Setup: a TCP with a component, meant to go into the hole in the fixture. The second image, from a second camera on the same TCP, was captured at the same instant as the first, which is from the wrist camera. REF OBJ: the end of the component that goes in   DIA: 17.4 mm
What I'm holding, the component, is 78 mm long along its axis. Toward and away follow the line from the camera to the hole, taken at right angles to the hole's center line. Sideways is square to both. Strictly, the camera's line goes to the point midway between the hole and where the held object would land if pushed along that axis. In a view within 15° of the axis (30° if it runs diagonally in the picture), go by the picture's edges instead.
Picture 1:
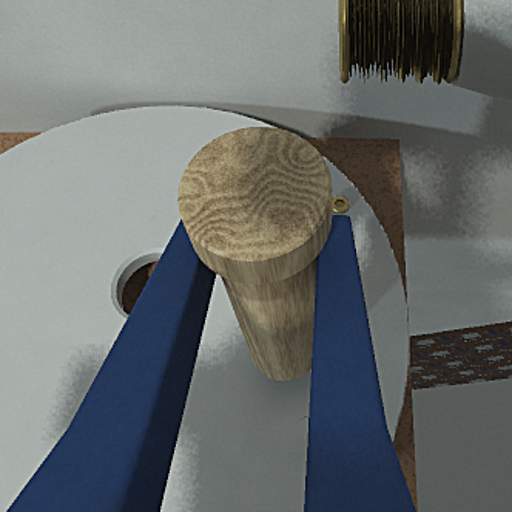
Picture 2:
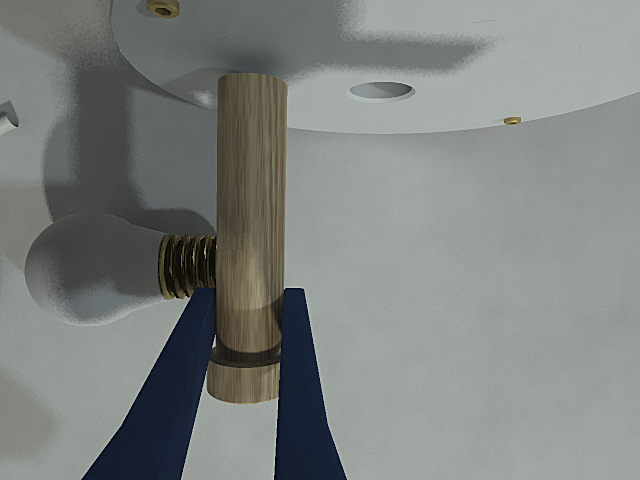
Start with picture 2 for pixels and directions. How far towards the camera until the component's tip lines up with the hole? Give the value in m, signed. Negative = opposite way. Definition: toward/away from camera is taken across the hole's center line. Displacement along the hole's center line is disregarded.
-0.019
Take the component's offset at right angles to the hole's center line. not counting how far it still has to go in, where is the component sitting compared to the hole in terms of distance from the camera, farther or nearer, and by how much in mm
nearer, 19 mm
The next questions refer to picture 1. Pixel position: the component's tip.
(285,343)
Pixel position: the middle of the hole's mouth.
(151,283)
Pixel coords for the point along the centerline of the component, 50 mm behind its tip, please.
(270,264)
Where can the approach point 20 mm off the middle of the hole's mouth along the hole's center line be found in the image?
(131,253)
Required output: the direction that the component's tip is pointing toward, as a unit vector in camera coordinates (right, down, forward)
[-0.06, 0.55, 0.83]
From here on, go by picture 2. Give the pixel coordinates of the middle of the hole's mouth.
(380,93)
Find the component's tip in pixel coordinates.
(252,85)
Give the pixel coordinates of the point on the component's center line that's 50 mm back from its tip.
(250,280)
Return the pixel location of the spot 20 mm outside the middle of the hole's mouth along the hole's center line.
(378,160)
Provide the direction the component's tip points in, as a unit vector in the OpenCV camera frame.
[0.02, -1.00, -0.05]
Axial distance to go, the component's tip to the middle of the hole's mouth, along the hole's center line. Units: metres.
0.004 m
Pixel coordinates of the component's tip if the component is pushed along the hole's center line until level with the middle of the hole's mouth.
(253,67)
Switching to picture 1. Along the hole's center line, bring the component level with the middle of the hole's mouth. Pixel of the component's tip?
(286,348)
